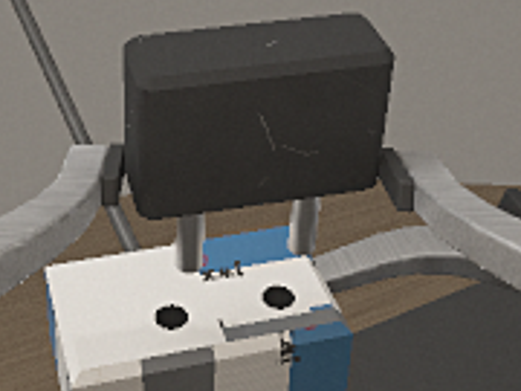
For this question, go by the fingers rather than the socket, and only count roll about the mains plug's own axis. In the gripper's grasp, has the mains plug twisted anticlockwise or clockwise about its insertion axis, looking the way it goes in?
Anticlockwise

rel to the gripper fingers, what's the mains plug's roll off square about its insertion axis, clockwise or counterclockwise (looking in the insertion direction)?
counterclockwise

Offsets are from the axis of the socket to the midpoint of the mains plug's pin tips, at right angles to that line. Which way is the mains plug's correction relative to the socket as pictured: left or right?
Left

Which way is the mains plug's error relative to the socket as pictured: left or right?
Right

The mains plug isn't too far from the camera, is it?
No, it isn't.

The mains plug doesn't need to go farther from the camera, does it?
Yes, it does.
